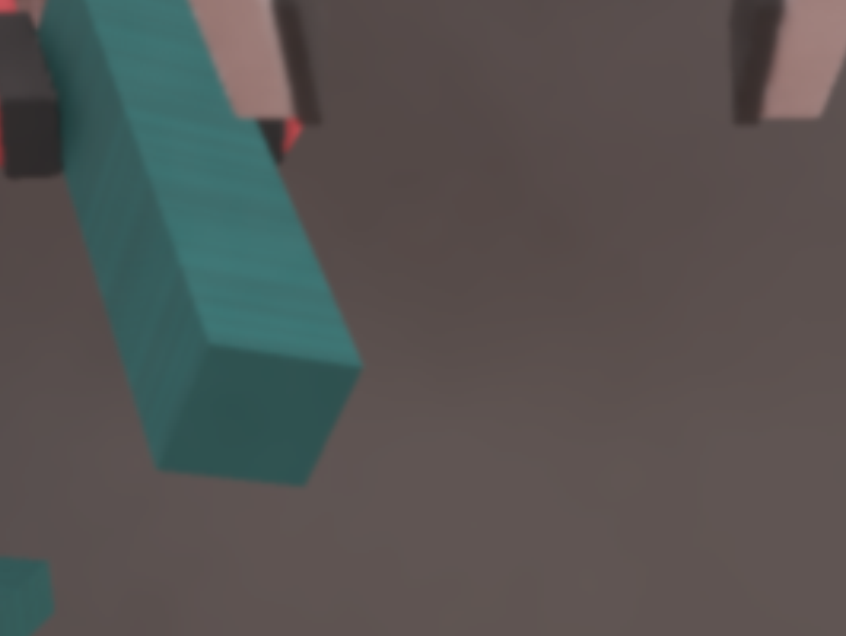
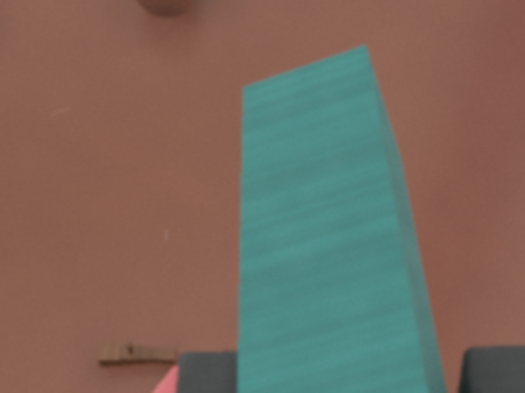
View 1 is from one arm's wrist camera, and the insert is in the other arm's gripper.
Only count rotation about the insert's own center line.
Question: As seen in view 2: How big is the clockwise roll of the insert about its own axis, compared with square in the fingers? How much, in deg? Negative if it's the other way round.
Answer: -18
